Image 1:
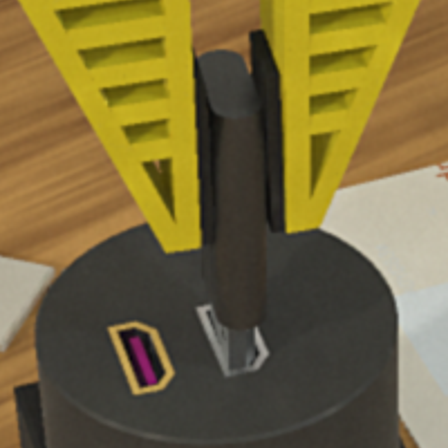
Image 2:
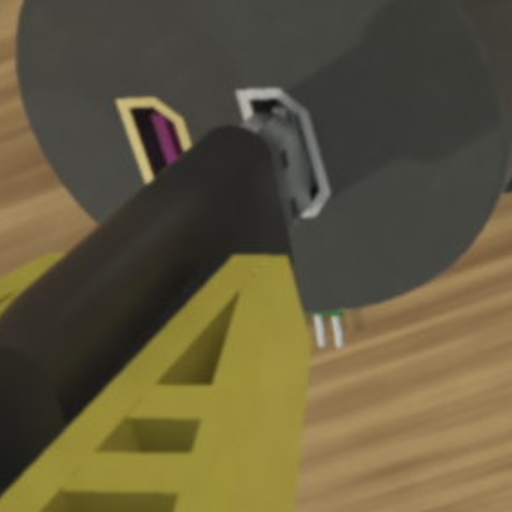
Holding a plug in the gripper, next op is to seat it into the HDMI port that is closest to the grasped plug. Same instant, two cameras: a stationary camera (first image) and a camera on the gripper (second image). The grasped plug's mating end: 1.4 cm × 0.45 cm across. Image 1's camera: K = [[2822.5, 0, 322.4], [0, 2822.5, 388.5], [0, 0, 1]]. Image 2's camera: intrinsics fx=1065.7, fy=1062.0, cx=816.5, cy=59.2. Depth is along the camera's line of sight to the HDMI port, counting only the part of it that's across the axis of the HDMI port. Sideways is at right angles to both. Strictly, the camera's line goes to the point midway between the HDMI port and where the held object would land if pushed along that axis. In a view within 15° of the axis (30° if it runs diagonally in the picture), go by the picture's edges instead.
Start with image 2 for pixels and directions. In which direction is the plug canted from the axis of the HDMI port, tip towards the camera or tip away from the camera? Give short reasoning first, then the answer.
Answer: If it were straight, the plug would be seen about 39° from end-on
It's seen about 36° from end-on
Its rear end leans 39 - 36 = 3° towards the camera, so its tip points away from the camera
Final answer: Away
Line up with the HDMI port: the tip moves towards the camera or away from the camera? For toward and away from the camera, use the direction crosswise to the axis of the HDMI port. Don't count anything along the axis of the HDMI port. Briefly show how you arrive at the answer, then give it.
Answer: Image 2: tip at [285, 166], HDMI port at [287, 154]
Image 1: tip at [234, 341], HDMI port at [234, 336]
Let g be the gap along the axis, d the offset away from image 2's camera, and s the offset to the right in image 2
s ≈ 0.7 mm
In image 2 it looks 1.2 mm out along the axis: 0.62 g + 0.78 d = 1.2
In image 1 it looks -0.6 mm out along the axis: 0.77 g - 0.52 d - 0.37 s = -0.6
Solving: g = 0.4 mm, d = 1.2 mm
Final answer: Towards
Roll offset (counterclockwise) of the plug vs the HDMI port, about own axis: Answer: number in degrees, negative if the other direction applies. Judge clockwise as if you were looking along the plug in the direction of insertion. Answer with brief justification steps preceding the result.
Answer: Across its tip, its midline runs from [274, 111] to [296, 218]
Matched to the HDMI port, that would run from [270, 112] to [299, 218]
So it's rolled about 4° clockwise
Final answer: -4
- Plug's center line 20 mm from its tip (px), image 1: [231, 233]
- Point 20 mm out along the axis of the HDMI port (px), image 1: [228, 232]
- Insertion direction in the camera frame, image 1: [0.02, 0.75, 0.66]
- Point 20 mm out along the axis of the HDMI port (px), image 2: [195, 250]
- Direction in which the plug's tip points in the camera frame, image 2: [-0.03, -0.37, 0.93]
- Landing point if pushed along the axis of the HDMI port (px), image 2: [287, 164]
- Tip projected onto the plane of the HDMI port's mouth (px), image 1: [234, 342]
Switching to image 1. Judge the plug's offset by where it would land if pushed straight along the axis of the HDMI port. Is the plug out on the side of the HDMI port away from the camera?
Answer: No
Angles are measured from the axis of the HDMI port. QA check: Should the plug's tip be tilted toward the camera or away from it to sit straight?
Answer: The tip should be tilted 2° away from the camera.
